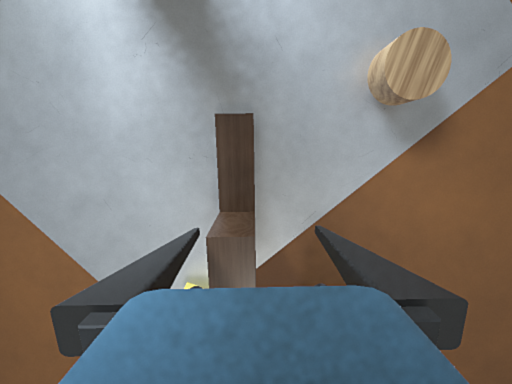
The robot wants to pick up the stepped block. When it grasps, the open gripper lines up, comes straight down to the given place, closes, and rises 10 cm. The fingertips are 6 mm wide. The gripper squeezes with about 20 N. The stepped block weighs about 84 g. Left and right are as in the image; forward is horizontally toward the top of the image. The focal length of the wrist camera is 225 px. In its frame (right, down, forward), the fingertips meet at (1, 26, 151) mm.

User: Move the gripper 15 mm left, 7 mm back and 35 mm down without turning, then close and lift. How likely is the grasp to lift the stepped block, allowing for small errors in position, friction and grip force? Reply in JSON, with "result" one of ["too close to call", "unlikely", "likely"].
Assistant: {"result": "likely"}

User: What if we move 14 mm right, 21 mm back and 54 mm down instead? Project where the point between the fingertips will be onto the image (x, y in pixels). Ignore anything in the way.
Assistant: (271, 230)

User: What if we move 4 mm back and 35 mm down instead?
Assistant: (256, 219)
